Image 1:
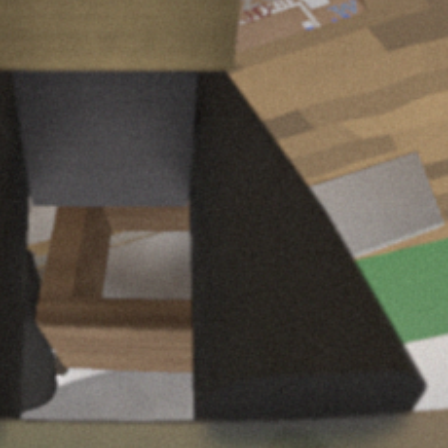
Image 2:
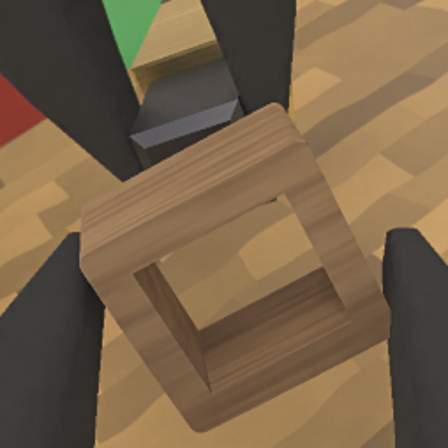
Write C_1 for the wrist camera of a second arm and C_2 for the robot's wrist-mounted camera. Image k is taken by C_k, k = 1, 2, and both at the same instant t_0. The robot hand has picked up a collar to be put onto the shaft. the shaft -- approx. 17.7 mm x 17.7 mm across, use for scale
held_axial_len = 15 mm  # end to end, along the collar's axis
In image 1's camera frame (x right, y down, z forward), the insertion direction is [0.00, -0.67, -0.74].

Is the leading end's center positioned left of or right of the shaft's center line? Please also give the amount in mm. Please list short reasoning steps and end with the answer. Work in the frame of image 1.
Leading end at (148, 237), shaft at (111, 153)
Gap along the axis ≈ 22.1 mm
Pushed straight on, it lands at (149, 144)
Its miss has a component of 38.7 px right
Scale that way ≈ 8.26 px/mm
Offset = 38.7 / 8.26 = 4.7 mm
So: Right, 4.7 mm
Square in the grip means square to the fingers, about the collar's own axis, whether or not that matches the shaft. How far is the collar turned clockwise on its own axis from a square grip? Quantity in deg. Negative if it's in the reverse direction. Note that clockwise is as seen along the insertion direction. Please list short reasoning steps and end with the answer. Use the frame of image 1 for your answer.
Across its leading end, its midline runs from (50, 235) to (250, 237)
Square in the fingers, that would run from (52, 274) to (242, 199)
So it's rolled about 26° counterclockwise
So: -26
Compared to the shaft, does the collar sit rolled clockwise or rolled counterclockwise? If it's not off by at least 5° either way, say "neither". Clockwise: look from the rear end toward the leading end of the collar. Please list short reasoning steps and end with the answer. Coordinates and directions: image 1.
Across its leading end, its midline runs from (50, 235) to (250, 237)
Matched to the shaft, that would run from (49, 245) to (250, 226)
So it's rolled about 7° counterclockwise
So: Counterclockwise
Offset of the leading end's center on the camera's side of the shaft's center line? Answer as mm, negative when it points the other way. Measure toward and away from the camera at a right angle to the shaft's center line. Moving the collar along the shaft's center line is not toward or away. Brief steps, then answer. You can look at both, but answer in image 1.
Image 1: leading end at (148, 237), shaft at (111, 153)
Image 2: leading end at (228, 242), shaft at (203, 174)
Let g be the gap along the axis, d the offset away from image 1's camera, and s the offset to the right in image 1
s ≈ 4.7 mm
In image 1 it looks 11.9 mm out along the axis: 0.58 g - 0.81 d + 0.03 s = 11.9
In image 2 it looks 8.2 mm out along the axis: 0.42 g + 0.79 d - 0.44 s = 8.2
Solving: g = 22.1 mm, d = 1.3 mm
So: -1.3
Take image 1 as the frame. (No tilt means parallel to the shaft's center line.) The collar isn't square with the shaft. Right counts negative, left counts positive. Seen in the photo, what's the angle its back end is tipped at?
-11°
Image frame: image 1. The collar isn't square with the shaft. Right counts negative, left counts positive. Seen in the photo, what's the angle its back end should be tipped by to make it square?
11°
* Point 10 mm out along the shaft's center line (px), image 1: (112, 198)
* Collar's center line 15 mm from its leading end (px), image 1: (165, 285)
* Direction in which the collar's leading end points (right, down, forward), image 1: [-0.18, -0.65, -0.74]
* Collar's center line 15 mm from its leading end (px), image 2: (246, 298)
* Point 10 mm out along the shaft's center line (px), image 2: (198, 203)
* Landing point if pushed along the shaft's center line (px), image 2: (234, 172)
